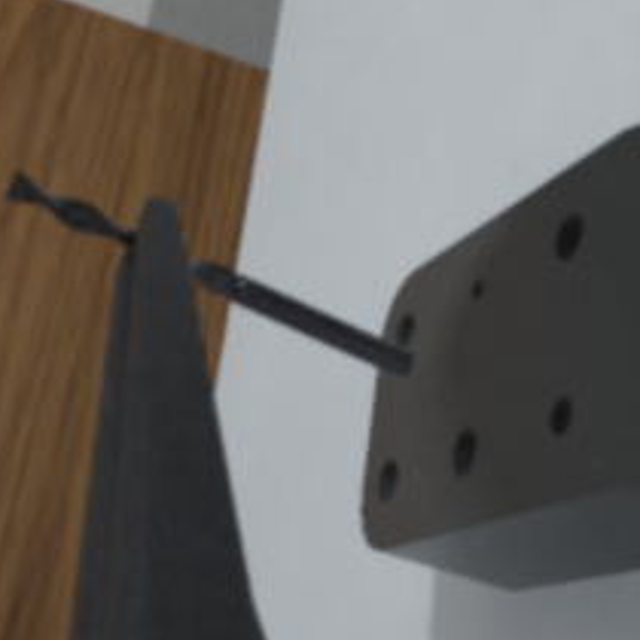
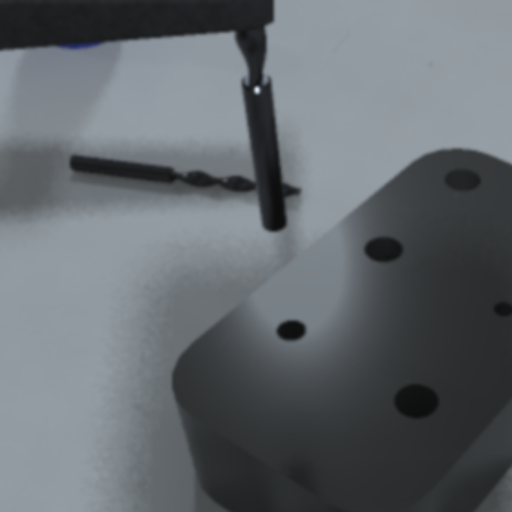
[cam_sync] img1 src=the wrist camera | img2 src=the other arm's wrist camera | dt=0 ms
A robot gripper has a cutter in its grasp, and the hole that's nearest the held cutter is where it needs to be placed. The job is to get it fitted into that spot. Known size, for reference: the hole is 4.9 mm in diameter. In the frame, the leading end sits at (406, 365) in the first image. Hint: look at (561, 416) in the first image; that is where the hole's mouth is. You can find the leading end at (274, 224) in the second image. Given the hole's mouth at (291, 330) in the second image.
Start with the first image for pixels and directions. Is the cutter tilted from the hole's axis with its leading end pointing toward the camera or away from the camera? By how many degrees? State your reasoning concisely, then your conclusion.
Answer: If it were straight, the cutter would be seen about 67° from end-on
It's seen about 64° from end-on
Its rear end leans 67 - 64 = 3° toward the camera, so its leading end points away from the camera
Answer: Away, 3 deg

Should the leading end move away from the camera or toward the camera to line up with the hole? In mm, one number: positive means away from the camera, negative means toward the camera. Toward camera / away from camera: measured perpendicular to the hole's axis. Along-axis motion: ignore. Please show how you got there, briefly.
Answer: The first image: leading end at (406, 365), hole at (561, 416)
The second image: leading end at (274, 224), hole at (291, 330)
Let g be the gap along the axis, d the offset away from the first image's camera, and s the offset downward in the first image
s ≈ 0.0 mm
In the first image it looks 18.5 mm out along the axis: 0.87 g + 0.49 d = 18.5
In the second image it looks -0.7 mm across the axis (right is positive): 0.92 d - 0.4 s = -0.7
Solving: g = 21.7 mm, d = -0.8 mm
Answer: 0.8

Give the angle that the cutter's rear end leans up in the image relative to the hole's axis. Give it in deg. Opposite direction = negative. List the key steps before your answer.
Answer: Leading end at (406, 365)
50 mm back along its center line: (37, 197)
If it were straight, that would be at (18, 239)
The difference has a component of 45.9 px up in the image
At about 8.73 px/mm, that's 45.9 / 8.73 = 5.3 mm
Its rear end leans asin(5.3 / 50) = 6° that way, so its leading end points down in the image
Answer: 6
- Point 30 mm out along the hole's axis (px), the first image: (341, 344)
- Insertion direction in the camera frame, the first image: [0.93, 0.33, 0.13]
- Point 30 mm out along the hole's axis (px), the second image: (273, 172)
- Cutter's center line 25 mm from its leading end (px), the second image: (255, 72)
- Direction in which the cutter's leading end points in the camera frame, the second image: [-0.02, 0.52, 0.86]
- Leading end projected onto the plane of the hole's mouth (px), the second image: (287, 332)
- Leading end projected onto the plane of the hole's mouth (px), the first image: (564, 416)

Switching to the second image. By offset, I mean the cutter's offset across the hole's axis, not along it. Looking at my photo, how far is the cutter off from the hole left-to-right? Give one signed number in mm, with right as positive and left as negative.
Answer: -0.7 mm

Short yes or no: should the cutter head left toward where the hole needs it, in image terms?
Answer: No
